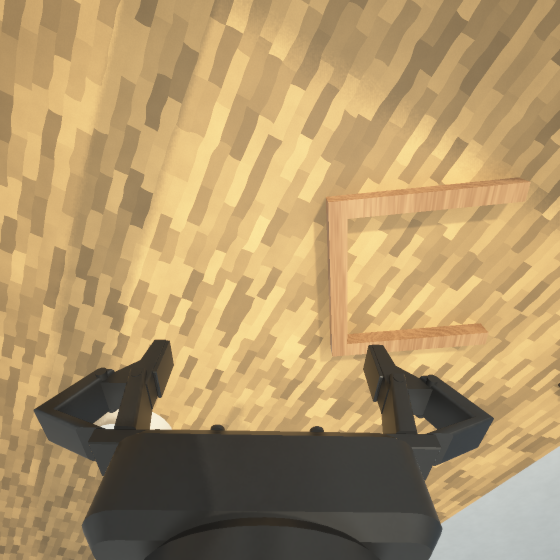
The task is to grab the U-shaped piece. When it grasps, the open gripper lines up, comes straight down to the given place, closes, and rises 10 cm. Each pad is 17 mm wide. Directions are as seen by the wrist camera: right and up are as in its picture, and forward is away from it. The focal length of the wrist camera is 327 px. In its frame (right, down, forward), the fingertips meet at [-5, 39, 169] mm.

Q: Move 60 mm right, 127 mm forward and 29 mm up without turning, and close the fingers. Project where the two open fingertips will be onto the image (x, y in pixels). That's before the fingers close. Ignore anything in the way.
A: [285, 289] and [395, 292]

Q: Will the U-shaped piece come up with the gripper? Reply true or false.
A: false

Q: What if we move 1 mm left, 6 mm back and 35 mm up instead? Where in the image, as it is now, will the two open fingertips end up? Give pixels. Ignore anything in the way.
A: [166, 283] and [366, 289]

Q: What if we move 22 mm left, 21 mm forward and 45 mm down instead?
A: [145, 422] and [317, 425]

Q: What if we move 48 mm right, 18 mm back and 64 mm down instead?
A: [263, 501] and [477, 503]

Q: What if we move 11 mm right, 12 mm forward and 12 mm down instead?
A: [199, 368] and [379, 372]

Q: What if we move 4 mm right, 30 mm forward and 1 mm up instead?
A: [194, 339] and [358, 343]

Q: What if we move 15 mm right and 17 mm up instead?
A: [200, 318] and [393, 323]

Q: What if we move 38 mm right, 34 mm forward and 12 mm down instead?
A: [252, 360] and [412, 363]

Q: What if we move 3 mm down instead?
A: [172, 358] and [365, 362]
